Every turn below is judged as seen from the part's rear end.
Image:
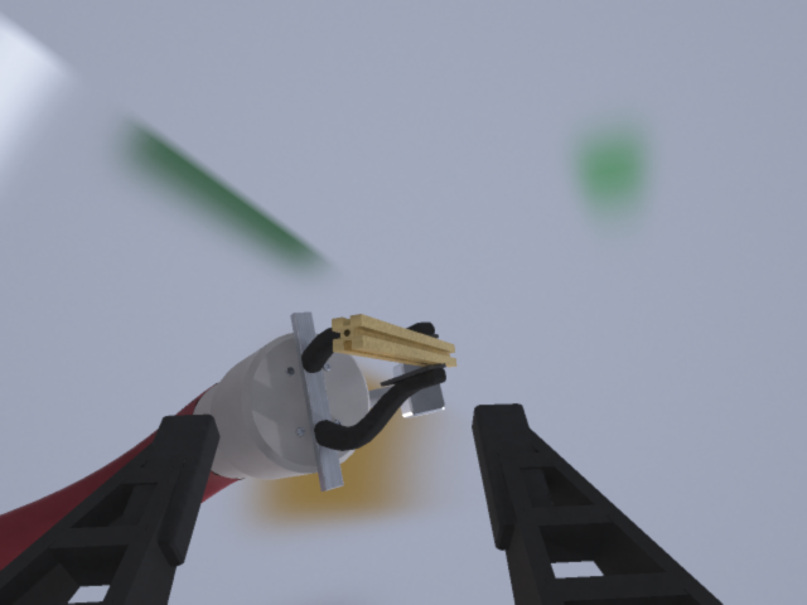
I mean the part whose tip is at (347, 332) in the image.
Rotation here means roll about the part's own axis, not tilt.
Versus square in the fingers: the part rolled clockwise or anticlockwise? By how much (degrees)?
anticlockwise, 8 degrees

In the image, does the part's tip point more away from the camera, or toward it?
toward
